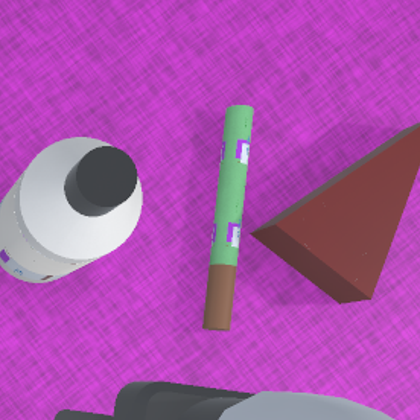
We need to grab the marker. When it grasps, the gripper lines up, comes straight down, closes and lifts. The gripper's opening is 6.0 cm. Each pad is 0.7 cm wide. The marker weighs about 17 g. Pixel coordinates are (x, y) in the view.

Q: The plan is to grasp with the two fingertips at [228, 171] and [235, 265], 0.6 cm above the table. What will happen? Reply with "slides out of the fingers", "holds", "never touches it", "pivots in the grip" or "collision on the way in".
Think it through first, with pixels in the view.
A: Way in: a finger hits the marker at [238, 166].
Answer: collision on the way in
